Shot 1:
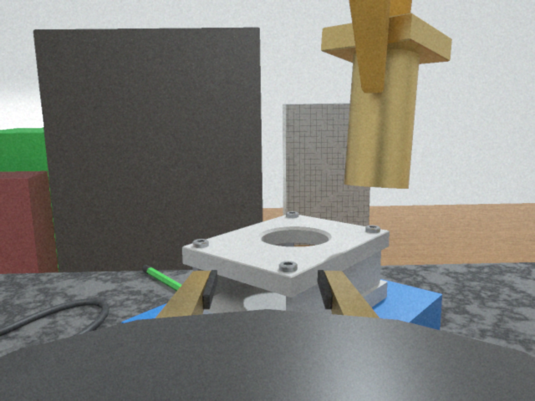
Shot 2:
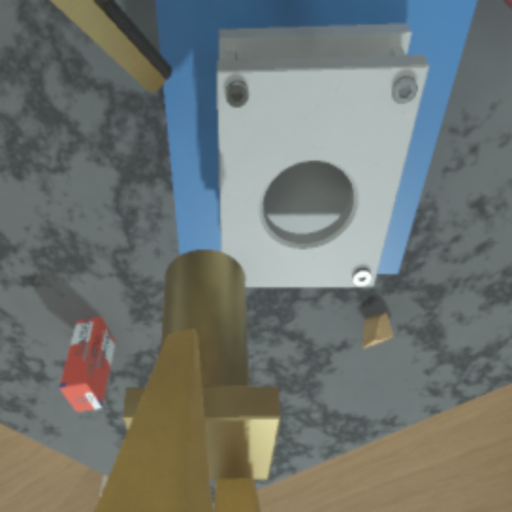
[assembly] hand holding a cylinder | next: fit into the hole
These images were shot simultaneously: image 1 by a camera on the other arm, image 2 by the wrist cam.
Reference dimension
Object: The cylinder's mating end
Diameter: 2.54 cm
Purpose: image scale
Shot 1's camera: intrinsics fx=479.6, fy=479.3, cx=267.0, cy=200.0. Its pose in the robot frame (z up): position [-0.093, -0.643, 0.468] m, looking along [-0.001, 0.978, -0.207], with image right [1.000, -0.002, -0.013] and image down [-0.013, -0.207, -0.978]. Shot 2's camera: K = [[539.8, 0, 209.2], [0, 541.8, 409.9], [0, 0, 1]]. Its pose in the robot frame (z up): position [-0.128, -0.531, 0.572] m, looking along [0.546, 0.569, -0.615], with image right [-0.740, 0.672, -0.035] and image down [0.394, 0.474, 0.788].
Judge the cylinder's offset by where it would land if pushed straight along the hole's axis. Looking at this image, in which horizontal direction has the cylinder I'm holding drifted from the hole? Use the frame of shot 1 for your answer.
To the right.
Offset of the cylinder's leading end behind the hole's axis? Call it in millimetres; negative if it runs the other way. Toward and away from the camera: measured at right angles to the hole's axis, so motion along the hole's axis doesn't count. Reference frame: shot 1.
-10
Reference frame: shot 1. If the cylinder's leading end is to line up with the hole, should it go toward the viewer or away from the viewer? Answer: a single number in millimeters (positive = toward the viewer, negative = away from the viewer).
-10
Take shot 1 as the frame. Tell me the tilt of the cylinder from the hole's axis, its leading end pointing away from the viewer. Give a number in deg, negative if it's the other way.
-8
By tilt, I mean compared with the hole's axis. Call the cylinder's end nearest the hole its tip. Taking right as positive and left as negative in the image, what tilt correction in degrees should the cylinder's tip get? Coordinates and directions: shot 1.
3°
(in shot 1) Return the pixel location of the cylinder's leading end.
(375,186)
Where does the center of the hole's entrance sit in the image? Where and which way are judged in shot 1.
(294,236)
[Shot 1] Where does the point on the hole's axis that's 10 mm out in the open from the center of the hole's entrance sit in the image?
(294,213)
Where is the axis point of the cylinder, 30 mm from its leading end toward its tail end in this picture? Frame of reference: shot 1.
(381,110)
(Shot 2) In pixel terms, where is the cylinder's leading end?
(204,279)
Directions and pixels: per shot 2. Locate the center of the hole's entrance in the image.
(308,207)
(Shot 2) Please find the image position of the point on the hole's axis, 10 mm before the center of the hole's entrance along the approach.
(310,224)
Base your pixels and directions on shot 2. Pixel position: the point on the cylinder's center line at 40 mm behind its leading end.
(204,386)
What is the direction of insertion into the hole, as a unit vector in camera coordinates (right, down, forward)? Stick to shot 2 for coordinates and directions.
[0.03, -0.79, 0.62]
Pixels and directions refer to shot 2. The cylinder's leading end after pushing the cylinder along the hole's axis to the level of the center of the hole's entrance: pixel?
(207,234)
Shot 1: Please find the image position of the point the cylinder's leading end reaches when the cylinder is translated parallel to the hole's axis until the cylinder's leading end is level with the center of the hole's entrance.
(373,244)
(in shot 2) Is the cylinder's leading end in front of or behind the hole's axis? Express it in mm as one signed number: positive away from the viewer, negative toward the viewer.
8
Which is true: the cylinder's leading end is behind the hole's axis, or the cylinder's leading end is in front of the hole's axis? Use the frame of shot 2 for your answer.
Behind
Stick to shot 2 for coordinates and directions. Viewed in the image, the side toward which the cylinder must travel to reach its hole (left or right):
Right
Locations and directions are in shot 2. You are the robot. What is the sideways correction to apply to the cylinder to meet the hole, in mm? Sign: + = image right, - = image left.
+34 mm
